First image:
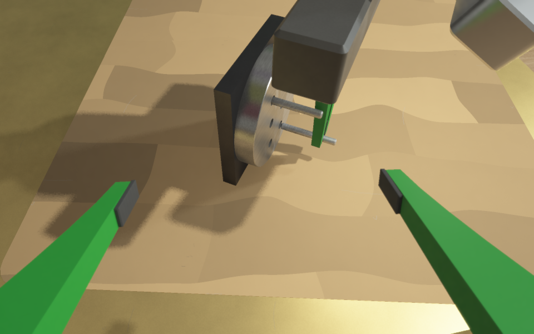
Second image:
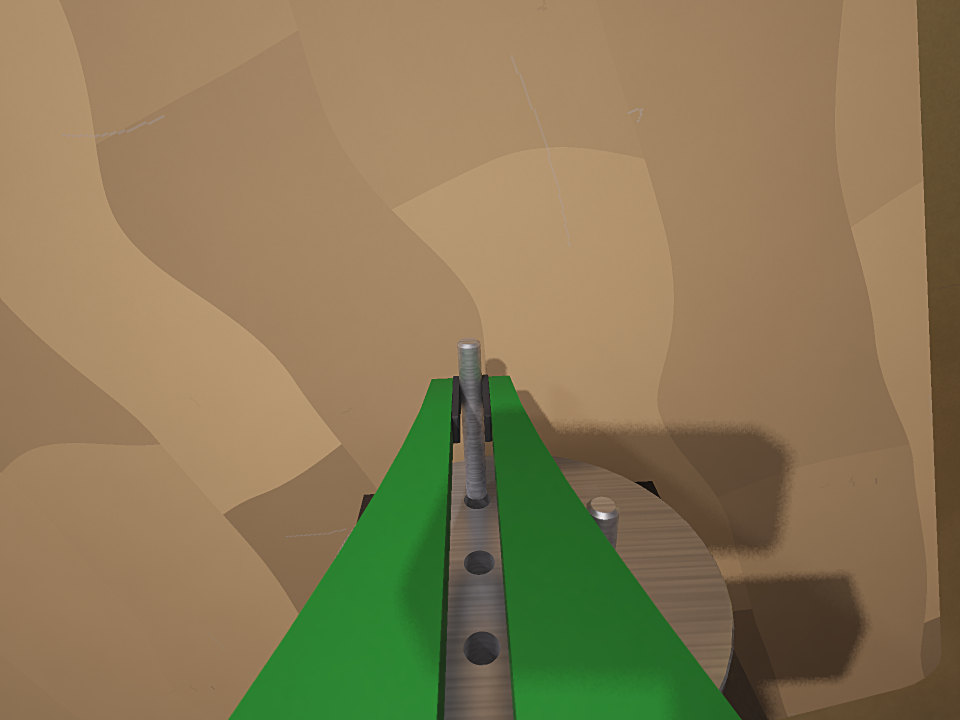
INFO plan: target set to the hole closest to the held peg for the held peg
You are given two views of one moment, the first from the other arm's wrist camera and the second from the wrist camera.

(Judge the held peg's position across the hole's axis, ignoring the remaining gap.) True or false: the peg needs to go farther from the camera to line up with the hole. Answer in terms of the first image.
False
